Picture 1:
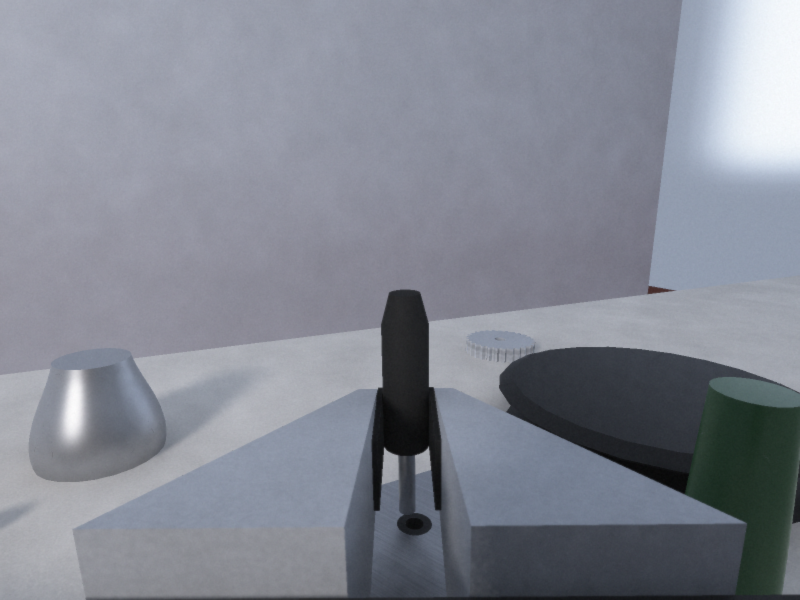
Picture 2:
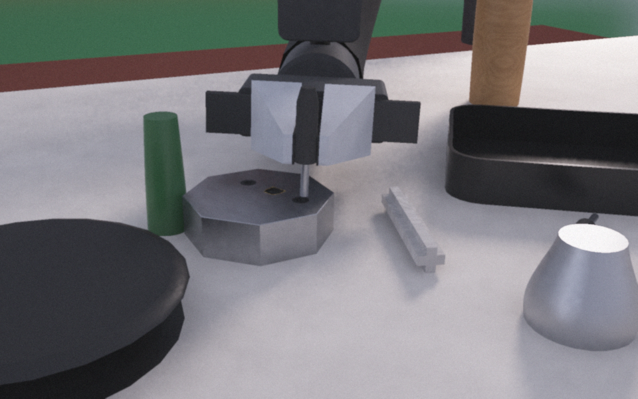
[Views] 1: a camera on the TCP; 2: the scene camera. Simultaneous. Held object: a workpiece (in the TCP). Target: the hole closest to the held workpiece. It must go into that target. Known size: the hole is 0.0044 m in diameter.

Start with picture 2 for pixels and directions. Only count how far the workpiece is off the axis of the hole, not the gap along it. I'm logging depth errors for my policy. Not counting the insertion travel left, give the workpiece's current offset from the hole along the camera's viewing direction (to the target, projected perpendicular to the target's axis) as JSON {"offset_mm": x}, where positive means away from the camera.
{"offset_mm": -1}
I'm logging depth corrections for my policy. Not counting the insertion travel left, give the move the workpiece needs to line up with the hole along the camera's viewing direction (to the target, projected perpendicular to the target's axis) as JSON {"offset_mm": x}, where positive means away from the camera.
{"offset_mm": 1}
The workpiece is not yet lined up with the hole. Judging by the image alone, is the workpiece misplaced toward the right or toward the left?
Toward the right
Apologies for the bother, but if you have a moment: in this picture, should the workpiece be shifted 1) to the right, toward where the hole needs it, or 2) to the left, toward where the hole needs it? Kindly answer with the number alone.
2
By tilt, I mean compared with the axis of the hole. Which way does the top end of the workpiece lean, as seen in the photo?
Right
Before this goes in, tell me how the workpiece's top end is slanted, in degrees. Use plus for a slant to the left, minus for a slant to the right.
-2°
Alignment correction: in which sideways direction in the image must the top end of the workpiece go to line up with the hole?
Left
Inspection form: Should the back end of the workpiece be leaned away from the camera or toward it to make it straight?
The back end should be leaned 2° toward the camera.
